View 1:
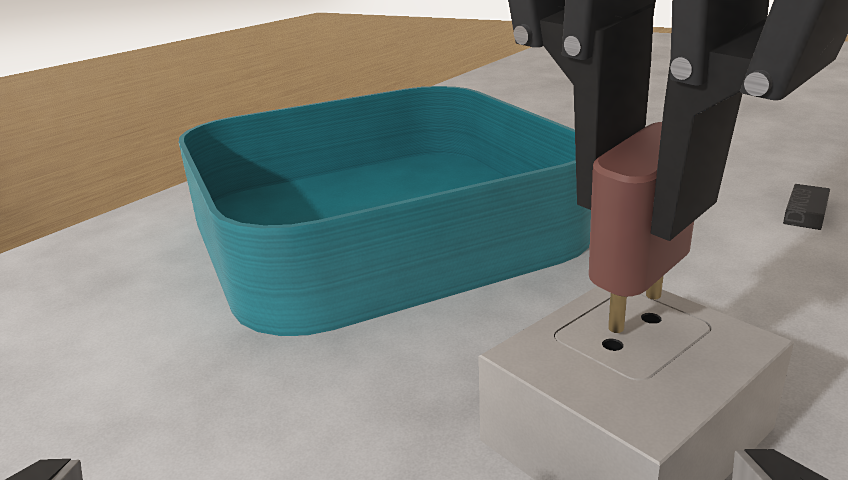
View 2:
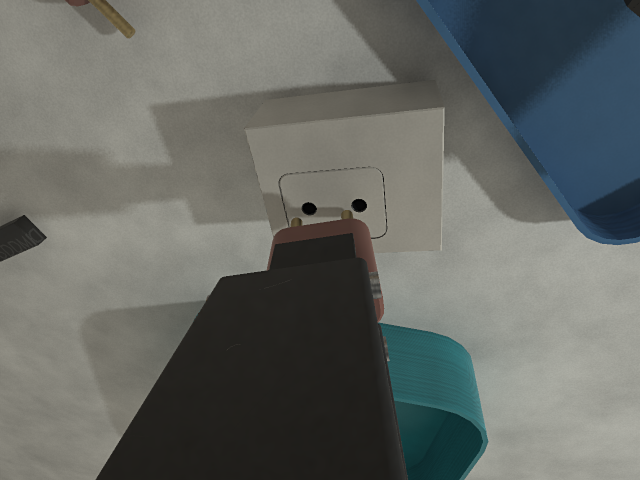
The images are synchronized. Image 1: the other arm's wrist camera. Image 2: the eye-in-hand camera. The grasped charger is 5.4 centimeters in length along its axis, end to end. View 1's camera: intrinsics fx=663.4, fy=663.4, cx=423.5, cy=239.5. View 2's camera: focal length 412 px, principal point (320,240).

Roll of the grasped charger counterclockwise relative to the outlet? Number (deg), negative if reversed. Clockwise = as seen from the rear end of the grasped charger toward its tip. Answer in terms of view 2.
1.3
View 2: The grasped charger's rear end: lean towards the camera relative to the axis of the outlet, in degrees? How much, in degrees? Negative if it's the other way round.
6.7
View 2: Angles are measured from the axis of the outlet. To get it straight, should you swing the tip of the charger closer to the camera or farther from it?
closer
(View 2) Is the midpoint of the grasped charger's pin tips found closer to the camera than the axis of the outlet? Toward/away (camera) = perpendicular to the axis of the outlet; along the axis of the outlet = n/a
no
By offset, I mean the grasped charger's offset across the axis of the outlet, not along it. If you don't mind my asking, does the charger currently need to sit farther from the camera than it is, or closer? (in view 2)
closer
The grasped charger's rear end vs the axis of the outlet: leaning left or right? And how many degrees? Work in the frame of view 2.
6.2° right
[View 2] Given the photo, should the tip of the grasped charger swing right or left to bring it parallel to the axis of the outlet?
right
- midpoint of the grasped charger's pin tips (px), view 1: (635,312)
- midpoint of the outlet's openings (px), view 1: (632,331)
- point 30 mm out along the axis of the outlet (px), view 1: (642,237)
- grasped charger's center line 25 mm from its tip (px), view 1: (641,242)
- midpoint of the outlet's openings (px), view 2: (333,207)
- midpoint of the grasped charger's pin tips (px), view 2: (321,218)
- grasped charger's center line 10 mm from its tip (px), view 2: (321,231)
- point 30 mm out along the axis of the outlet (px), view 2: (324,256)
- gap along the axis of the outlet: 3 mm
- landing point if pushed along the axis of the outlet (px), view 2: (322,213)
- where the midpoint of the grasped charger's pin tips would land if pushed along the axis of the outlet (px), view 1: (634,321)
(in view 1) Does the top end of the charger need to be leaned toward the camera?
No
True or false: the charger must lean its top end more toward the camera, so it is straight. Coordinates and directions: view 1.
False
